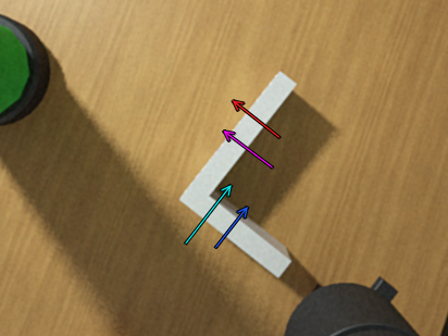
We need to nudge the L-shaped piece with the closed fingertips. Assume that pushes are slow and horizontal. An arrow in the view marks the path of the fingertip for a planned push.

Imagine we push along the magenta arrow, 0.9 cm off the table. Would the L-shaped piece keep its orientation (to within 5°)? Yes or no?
No
